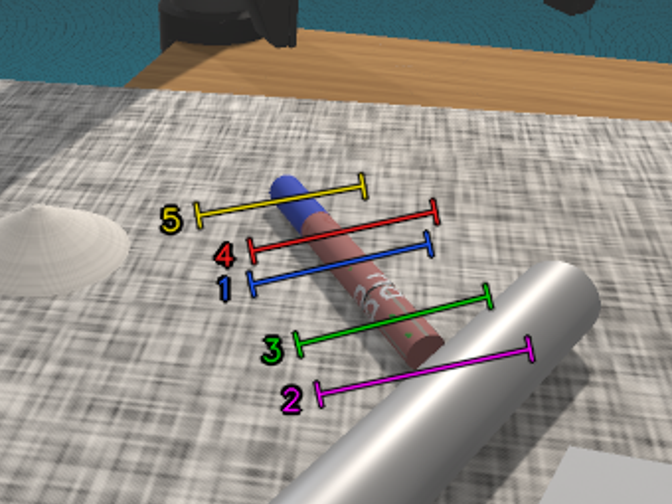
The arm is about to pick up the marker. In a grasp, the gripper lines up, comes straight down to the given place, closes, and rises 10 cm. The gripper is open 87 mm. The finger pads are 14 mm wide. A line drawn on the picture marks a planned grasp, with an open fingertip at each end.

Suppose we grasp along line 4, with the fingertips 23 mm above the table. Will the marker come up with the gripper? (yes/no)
no
